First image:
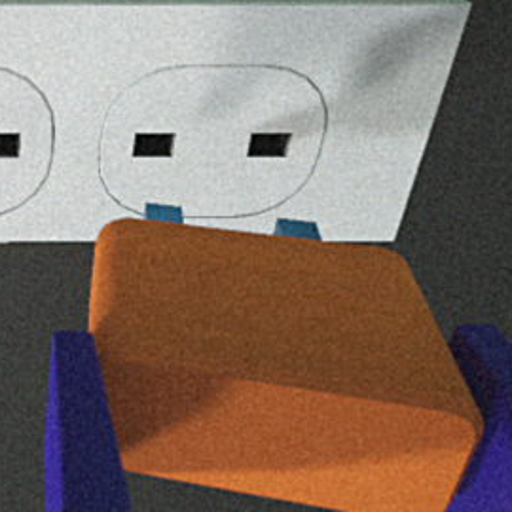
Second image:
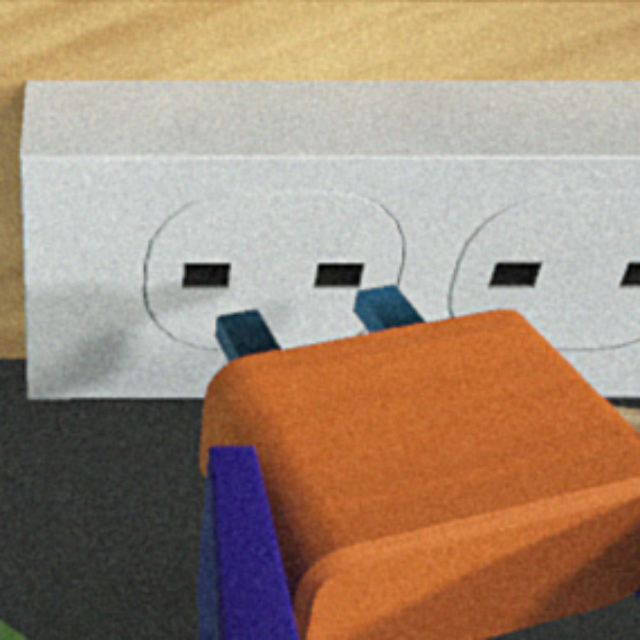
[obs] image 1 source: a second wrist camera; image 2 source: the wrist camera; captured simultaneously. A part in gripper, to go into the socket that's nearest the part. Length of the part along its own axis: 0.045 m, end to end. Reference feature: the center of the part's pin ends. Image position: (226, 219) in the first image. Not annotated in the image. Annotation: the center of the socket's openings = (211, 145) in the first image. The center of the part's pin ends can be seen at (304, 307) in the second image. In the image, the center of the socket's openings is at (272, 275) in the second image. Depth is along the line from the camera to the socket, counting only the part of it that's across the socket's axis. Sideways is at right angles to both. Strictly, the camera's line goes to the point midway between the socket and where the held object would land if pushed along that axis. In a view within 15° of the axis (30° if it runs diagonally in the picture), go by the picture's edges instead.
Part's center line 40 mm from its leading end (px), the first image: (262, 409)
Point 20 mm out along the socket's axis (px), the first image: (251, 209)
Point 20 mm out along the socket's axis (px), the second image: (299, 364)
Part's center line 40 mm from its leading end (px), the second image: (466, 546)
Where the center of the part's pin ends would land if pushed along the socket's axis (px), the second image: (284, 246)
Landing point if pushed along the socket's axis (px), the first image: (200, 172)
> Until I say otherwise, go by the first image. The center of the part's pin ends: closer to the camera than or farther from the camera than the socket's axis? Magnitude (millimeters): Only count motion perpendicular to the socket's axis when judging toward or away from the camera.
Farther, 5 mm
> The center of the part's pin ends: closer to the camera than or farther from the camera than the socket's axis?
Farther
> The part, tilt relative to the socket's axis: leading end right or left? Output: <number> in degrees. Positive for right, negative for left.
11
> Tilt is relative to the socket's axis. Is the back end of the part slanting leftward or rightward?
It slants leftward.
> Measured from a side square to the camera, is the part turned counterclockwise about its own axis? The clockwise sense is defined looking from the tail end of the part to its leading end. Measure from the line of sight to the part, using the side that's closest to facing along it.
No
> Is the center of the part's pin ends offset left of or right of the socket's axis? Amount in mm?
Left, 4 mm
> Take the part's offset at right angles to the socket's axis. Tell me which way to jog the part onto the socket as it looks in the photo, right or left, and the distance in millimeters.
Right, 4 millimeters
